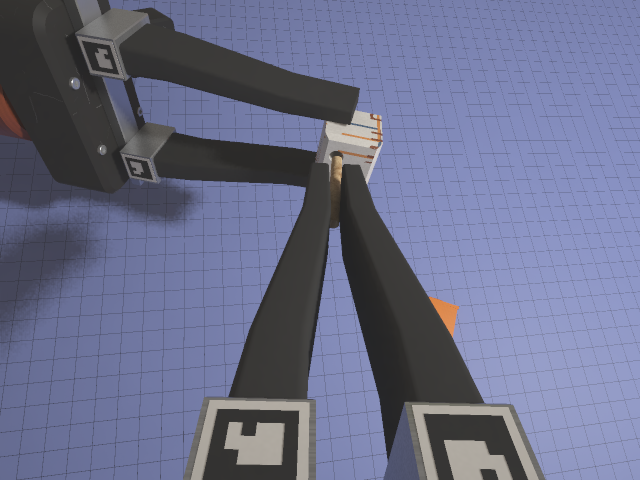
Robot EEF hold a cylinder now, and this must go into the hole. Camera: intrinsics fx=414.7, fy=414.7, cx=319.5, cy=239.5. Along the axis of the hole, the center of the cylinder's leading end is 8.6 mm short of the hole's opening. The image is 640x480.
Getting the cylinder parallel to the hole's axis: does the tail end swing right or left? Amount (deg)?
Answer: 0°
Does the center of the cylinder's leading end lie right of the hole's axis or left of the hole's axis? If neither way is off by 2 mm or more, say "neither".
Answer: neither
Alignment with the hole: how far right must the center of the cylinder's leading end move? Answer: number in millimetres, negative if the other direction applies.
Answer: 0
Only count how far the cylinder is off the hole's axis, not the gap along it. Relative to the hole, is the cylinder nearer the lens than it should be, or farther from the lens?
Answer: Nearer
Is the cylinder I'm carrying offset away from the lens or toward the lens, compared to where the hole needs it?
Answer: It's offset toward the lens.
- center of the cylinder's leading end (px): [336, 160]
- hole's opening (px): [336, 156]
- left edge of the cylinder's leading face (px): [331, 159]
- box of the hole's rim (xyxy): [328, 150, 343, 162]
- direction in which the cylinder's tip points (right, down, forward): [0.07, -0.76, 0.64]
